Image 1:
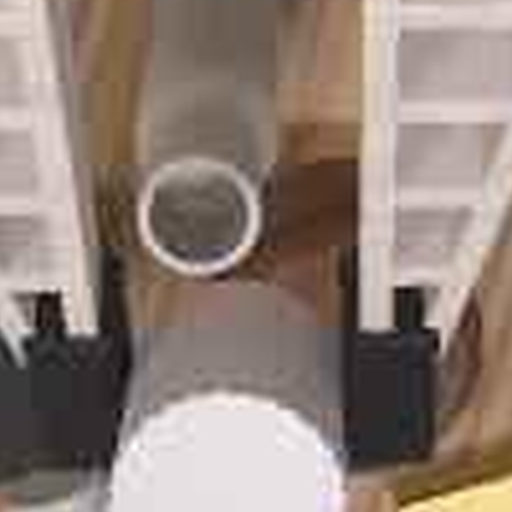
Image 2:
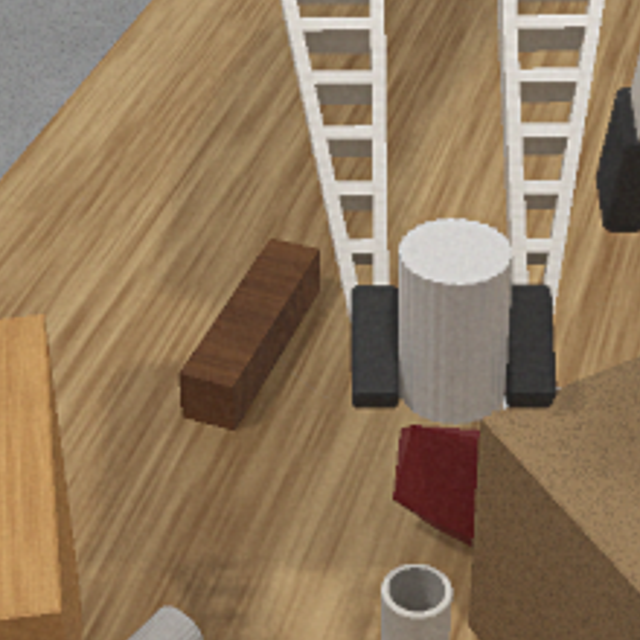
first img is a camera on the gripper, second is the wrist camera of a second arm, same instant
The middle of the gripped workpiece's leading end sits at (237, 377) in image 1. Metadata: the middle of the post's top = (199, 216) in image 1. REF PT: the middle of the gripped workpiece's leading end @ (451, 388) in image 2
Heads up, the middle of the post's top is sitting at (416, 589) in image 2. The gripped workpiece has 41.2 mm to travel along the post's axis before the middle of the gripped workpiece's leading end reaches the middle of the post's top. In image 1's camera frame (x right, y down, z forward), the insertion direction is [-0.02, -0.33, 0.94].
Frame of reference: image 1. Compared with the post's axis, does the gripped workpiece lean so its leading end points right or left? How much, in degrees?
Right, 1°
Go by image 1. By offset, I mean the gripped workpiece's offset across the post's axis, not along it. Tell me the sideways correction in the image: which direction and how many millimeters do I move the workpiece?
Left, 4.0 mm
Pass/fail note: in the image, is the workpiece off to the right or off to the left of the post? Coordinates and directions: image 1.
Off to the right
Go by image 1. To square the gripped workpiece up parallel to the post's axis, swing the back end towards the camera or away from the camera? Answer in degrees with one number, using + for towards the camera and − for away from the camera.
-1
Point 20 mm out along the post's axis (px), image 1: (191, 287)
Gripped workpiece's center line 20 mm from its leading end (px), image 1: (229, 480)
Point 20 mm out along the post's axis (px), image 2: (419, 496)
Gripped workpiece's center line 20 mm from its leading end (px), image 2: (454, 274)
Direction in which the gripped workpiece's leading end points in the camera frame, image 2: [0.03, 0.85, 0.53]
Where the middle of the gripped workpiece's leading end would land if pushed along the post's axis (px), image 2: (442, 589)
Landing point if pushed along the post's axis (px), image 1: (244, 215)
